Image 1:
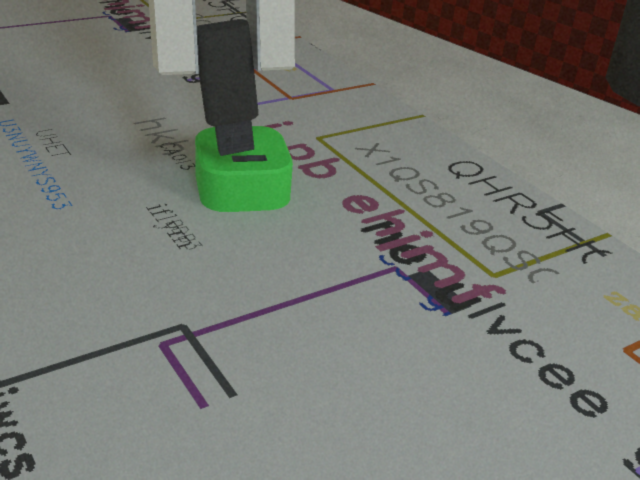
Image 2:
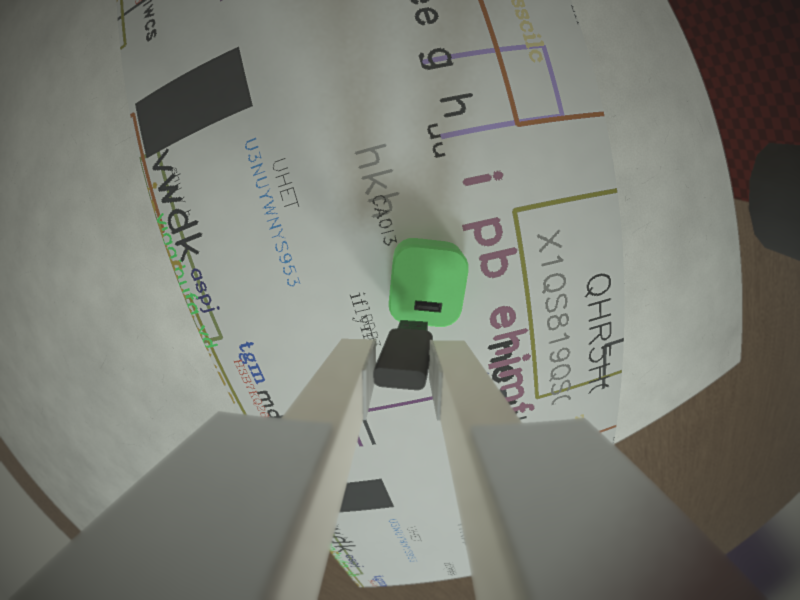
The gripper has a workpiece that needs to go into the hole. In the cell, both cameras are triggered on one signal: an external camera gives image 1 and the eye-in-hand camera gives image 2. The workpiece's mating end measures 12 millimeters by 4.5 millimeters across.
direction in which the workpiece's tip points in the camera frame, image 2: [0.15, -0.32, 0.94]
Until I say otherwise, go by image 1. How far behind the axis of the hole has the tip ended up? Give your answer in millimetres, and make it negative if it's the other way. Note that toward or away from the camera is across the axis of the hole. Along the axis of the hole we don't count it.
-7.3
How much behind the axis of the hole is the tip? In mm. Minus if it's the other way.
-7.3
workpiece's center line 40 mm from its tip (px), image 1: (222, 37)
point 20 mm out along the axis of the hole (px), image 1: (251, 106)
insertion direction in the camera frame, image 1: [-0.08, 0.83, 0.55]
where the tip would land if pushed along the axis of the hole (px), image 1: (235, 167)
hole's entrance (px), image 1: (249, 158)
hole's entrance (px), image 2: (428, 306)
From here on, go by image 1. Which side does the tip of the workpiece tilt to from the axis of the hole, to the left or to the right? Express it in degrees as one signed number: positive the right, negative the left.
8
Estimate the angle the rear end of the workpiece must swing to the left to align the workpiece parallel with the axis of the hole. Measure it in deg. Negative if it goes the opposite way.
-8
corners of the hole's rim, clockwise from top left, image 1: (231, 155), (265, 154), (267, 161), (233, 162)
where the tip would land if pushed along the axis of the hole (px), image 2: (413, 318)
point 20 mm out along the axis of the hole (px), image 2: (431, 325)
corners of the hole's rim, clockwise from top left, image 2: (414, 300), (442, 302), (441, 312), (413, 310)
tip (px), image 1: (236, 150)
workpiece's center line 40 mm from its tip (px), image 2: (400, 373)
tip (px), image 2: (414, 325)
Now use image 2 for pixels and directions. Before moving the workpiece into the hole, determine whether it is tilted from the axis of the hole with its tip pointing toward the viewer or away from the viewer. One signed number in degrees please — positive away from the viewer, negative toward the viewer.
2
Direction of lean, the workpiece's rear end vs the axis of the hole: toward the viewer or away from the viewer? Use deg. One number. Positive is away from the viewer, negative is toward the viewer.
-2
